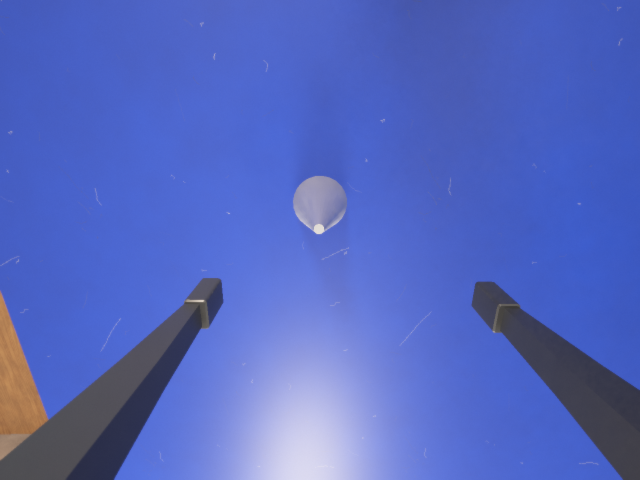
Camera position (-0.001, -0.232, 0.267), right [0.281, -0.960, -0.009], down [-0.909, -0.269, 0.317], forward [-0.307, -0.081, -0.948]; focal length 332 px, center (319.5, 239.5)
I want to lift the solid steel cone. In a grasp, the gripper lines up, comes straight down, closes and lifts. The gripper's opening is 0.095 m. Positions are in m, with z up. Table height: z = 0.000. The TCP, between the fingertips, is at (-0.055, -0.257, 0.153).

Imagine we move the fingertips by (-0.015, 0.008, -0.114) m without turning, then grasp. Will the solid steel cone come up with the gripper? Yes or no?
No

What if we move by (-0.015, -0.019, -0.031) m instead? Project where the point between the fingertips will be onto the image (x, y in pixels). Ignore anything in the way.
(370, 298)

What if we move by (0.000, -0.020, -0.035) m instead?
(382, 270)
